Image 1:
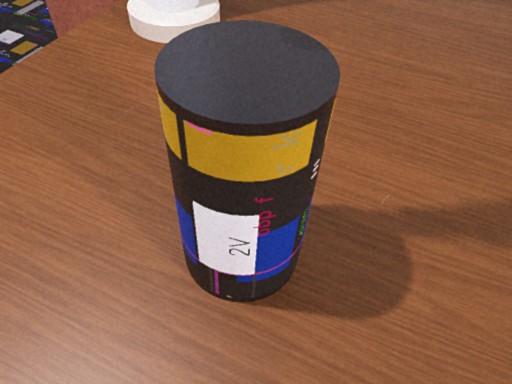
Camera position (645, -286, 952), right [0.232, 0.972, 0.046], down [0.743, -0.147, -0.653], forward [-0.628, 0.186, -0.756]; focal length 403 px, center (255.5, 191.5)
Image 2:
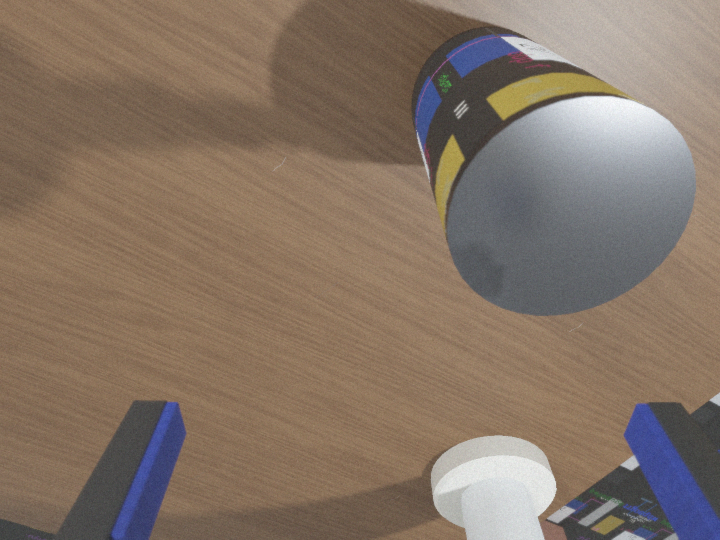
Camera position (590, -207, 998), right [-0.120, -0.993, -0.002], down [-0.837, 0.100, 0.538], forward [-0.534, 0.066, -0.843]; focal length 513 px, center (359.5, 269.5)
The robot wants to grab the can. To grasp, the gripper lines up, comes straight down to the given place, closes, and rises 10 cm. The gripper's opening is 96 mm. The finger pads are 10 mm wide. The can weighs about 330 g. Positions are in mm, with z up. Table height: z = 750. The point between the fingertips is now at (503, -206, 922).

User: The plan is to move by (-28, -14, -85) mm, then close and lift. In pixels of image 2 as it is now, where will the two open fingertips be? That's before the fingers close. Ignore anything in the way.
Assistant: (305, 291) and (557, 292)

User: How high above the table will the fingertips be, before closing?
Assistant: 87 mm

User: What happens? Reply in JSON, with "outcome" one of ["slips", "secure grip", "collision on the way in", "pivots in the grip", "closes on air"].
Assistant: {"outcome": "closes on air"}
